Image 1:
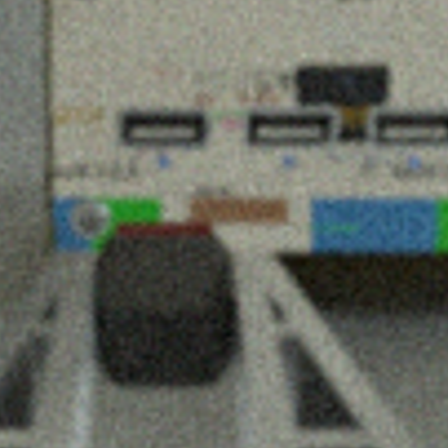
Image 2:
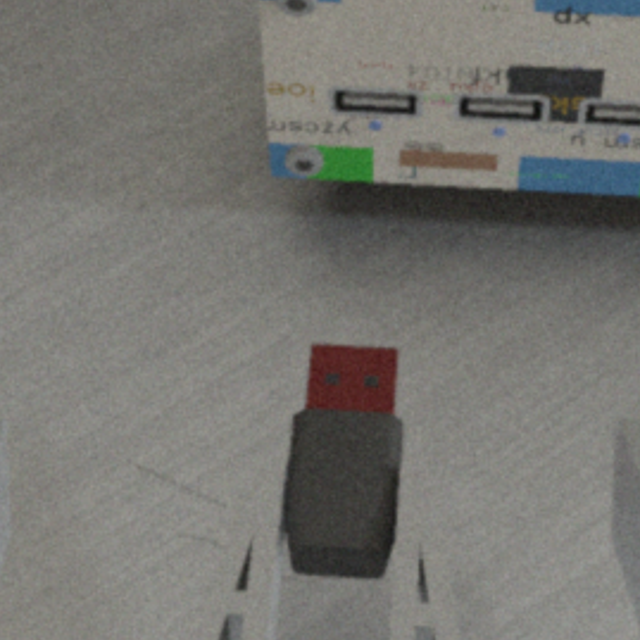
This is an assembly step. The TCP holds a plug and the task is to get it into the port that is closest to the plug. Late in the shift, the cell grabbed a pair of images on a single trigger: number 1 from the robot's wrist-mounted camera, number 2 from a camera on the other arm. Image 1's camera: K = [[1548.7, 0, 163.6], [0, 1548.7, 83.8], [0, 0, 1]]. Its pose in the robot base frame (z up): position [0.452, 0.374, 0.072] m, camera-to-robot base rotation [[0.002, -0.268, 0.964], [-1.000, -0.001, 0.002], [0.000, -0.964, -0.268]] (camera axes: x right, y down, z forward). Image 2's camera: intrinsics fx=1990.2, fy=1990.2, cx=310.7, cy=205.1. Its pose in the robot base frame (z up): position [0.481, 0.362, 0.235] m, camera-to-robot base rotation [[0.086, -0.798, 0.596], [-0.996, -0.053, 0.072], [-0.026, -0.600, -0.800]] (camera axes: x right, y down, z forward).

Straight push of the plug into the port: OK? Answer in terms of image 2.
Yes. It's lined up and straight, so slide it straight in.
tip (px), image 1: (164, 237)
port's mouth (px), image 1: (163, 128)
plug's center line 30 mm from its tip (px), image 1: (164, 342)
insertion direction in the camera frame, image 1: [0.00, -0.27, 0.96]
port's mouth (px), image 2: (375, 102)
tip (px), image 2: (354, 353)
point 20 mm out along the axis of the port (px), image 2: (366, 208)
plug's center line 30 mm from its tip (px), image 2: (338, 550)
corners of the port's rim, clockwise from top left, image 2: (334, 90), (417, 94), (416, 115), (334, 111)
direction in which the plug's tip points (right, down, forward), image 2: [0.08, -0.80, 0.60]
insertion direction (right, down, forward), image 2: [0.09, -0.80, 0.60]
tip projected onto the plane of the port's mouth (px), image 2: (376, 102)
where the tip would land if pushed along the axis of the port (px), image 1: (164, 128)
